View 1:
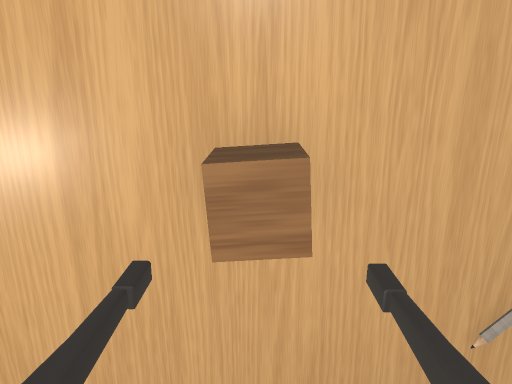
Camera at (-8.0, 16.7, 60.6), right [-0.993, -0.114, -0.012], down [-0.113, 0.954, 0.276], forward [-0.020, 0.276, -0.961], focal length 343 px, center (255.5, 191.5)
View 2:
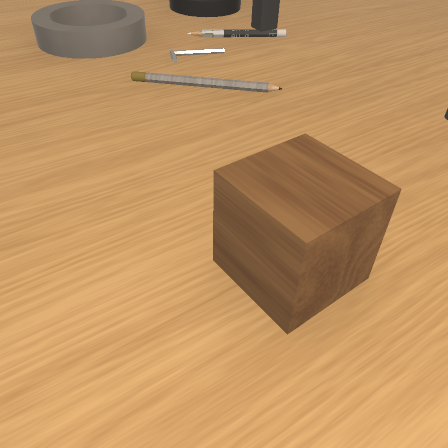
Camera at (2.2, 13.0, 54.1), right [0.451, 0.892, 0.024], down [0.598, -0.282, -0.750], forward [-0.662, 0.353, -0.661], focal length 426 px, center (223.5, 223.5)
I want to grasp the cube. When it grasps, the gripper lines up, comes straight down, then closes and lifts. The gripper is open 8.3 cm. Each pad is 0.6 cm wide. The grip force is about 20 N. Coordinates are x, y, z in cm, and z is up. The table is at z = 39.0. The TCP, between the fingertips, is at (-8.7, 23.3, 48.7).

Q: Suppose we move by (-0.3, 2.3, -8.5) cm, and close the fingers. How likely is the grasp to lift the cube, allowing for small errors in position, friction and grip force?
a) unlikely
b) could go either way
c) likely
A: a

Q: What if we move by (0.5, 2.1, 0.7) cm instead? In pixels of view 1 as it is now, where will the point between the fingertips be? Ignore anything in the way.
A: (238, 327)

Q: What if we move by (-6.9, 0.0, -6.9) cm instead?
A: (377, 225)

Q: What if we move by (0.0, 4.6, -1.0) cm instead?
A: (247, 351)

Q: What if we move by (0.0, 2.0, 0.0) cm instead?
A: (253, 315)
